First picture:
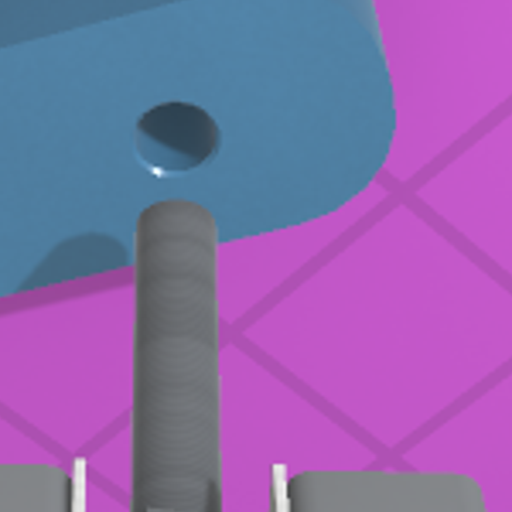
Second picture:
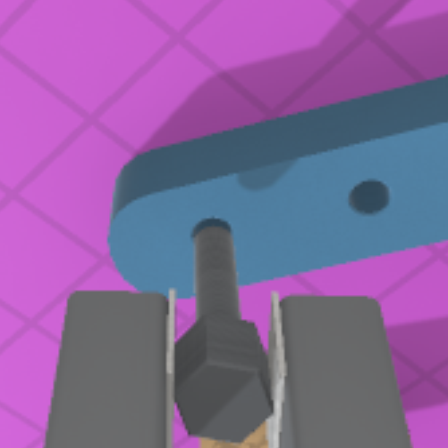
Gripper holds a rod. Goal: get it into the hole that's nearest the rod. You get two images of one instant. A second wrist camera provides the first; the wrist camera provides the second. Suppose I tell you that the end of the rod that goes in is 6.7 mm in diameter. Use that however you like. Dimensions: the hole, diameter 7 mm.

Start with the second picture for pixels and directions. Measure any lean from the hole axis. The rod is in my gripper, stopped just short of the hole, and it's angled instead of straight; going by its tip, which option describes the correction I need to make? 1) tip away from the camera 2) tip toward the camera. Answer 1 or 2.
2
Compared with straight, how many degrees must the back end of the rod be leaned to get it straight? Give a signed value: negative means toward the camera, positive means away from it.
+11.2°
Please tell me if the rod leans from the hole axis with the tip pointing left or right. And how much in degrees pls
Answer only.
Left, 1.1°
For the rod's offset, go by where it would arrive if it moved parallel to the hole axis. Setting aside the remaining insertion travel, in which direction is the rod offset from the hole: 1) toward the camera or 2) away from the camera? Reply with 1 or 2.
1
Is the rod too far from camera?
No
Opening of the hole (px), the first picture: [175, 139]
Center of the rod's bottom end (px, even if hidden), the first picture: [175, 220]
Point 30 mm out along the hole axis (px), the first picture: [182, 358]
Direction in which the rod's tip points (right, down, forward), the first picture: [0.04, -0.66, 0.75]
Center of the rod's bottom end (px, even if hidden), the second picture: [213, 241]
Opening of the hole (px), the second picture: [212, 235]
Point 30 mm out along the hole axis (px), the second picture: [215, 356]
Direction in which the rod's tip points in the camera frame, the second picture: [0.01, -0.32, 0.95]
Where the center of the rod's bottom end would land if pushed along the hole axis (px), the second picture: [213, 217]
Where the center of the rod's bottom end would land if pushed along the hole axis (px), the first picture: [174, 176]
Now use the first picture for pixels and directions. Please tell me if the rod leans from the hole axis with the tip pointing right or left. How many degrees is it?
Right, 1.3°
